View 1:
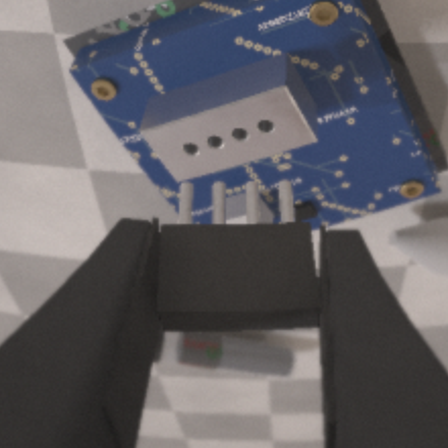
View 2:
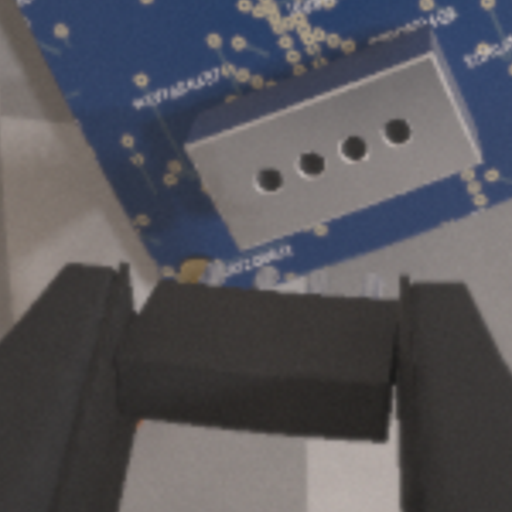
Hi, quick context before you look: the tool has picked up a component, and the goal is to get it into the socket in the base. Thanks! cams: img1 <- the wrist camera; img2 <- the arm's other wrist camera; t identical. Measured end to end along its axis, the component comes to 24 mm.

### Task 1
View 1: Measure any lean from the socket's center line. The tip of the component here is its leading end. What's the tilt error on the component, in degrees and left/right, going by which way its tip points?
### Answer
5° left
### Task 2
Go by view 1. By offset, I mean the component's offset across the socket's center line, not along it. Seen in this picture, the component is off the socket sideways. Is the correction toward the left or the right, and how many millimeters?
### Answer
Toward the left, 2 mm
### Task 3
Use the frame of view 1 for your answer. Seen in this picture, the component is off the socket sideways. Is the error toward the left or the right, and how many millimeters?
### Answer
Toward the right, 2 mm
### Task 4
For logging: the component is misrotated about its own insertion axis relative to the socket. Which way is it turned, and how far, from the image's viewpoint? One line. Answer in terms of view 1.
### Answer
clockwise 25 degrees
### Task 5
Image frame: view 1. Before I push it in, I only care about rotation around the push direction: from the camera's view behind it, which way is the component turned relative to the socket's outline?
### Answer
Clockwise
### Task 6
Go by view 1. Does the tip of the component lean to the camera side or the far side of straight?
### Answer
It leans to the camera side, by 5°.
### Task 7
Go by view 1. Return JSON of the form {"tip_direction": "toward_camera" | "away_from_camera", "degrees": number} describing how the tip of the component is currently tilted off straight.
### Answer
{"tip_direction": "toward_camera", "degrees": 5}
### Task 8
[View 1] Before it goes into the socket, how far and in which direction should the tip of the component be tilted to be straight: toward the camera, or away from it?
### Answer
5° away from the camera
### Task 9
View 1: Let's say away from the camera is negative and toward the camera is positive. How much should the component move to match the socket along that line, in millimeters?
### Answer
-6 mm
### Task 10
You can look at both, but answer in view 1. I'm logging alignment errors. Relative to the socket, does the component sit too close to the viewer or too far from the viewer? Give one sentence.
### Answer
It sits too close to the viewer.
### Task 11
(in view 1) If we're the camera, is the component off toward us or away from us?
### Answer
toward us
